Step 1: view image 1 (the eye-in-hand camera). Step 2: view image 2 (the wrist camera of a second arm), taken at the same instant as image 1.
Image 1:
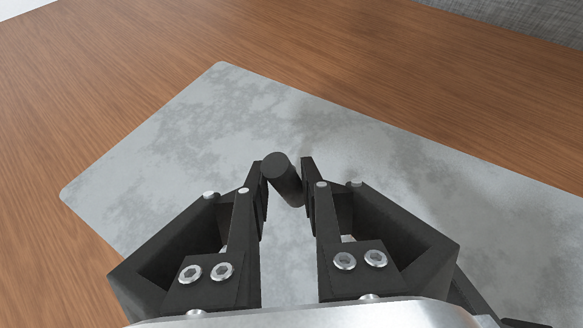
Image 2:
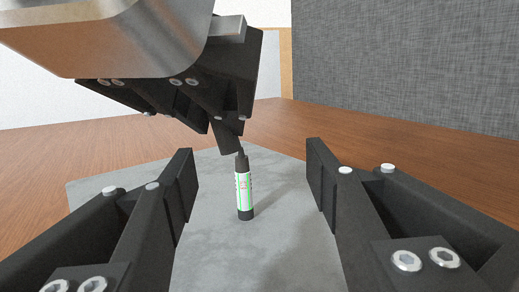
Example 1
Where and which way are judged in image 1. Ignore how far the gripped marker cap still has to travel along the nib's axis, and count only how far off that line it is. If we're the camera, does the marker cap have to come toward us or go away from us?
away from us
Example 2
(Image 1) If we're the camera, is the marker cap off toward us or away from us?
toward us
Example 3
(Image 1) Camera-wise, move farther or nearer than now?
Farther
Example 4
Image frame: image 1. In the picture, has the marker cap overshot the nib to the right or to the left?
It has overshot to the right.
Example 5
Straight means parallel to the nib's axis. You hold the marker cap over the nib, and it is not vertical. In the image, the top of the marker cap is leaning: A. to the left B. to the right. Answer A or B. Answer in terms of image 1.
A
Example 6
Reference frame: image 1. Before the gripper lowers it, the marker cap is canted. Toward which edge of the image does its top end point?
Left
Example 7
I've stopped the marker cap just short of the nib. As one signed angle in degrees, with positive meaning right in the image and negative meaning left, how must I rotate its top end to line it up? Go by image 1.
14°
